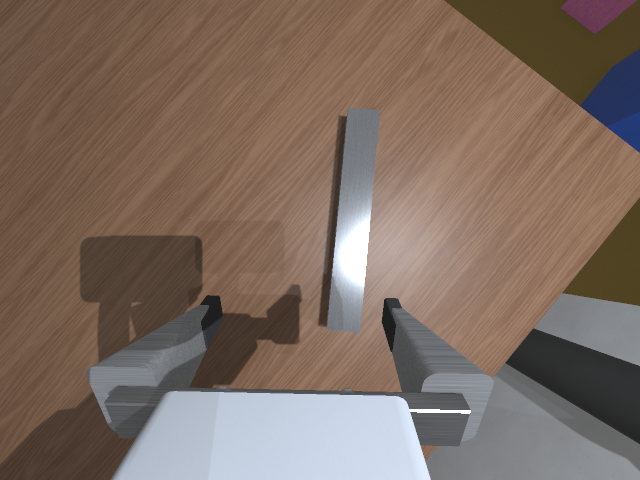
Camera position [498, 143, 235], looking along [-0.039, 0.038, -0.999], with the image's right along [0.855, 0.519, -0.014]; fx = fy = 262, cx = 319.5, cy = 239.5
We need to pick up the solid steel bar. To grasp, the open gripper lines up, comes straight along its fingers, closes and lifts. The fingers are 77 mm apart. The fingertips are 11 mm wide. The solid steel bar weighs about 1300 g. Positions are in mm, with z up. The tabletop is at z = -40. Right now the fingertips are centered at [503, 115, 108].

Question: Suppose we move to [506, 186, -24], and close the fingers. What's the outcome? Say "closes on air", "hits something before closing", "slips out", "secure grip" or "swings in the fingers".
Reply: secure grip
